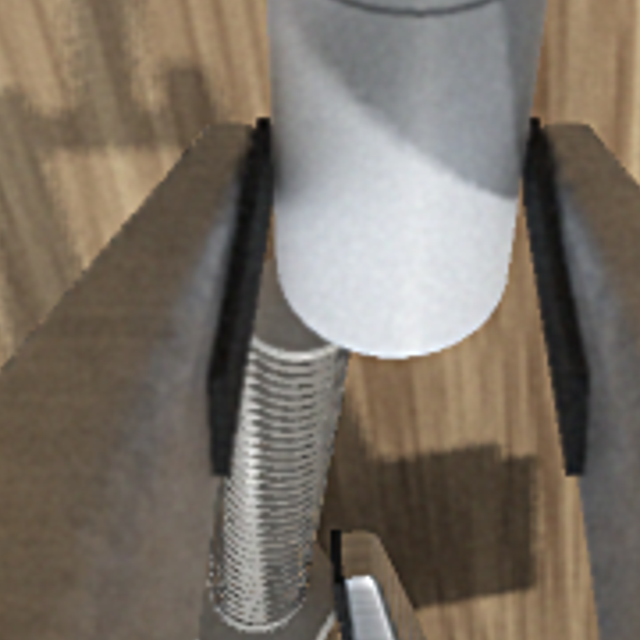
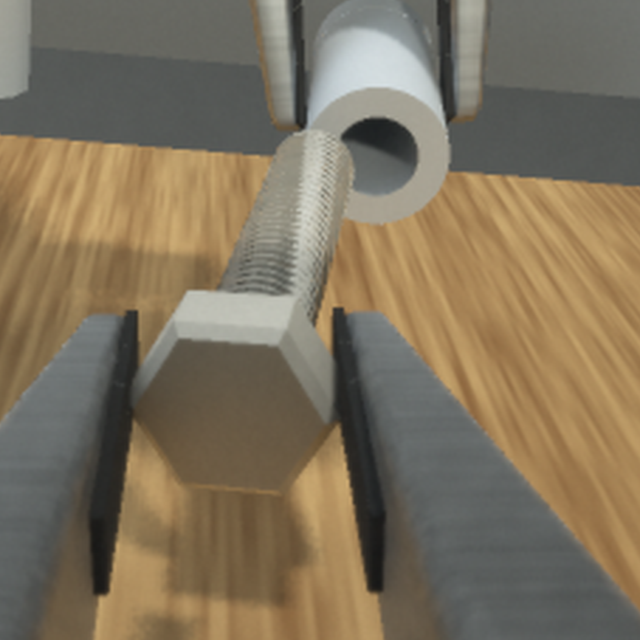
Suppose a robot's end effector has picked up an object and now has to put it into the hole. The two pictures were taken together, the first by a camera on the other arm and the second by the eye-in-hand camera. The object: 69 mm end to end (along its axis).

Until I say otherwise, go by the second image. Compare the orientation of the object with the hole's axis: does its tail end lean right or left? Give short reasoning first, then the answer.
Tip at (313, 168)
50 mm back along its center line: (258, 328)
If it were straight, that would be at (300, 336)
The difference has a component of 41.7 px left
At about 9.2 px/mm, that's 41.7 / 9.2 = 4.5 mm
Its tail end leans asin(4.5 / 50) = 5° that way, so its tip points right
Final answer: left
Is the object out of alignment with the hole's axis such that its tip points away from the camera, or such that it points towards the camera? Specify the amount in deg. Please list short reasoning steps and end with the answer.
If it were straight, the object would be seen about 21° from end-on
It's seen about 21° from end-on
Its tail end leans 21 - 21 = 0°
Final answer: 0°
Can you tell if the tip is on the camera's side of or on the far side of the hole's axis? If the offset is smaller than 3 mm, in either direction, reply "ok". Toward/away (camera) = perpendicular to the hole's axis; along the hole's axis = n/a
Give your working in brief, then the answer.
The second image: tip at (313, 168), hole at (376, 157)
The first image: tip at (295, 303), hole at (392, 257)
Let g be the gap along the axis, d the offset away from the second image's camera, and s the offset to the right in the second image
s ≈ -8.9 mm
In the second image it looks 1.2 mm out along the axis: 0.35 g + 0.93 d + 0.06 s = 1.2
In the first image it looks 4.7 mm out along the axis: 0.57 g - 0.82 d - 0.08 s = 4.7
Solving: g = 6.3 mm, d = -0.5 mm
Final answer: ok
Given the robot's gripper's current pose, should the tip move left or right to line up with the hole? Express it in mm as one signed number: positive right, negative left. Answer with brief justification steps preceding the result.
Tip at (313, 168), hole at (376, 157)
Gap along the axis ≈ 6.2 mm
Pushed straight in, it lands at (314, 152)
Its miss has a component of 61.6 px left
Scale that way ≈ 6.9 px/mm
Offset = 61.6 / 6.9 = 8.9 mm
Final answer: +8.9
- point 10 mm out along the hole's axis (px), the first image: (389, 317)
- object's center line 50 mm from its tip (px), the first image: (262, 546)
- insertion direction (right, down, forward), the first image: [0.03, -0.63, -0.78]
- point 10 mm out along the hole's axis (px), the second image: (377, 182)
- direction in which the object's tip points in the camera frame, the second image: [0.17, -0.44, 0.88]
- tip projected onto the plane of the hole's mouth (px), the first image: (294, 265)
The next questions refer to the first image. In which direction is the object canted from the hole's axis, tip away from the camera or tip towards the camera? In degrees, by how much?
away, 1°
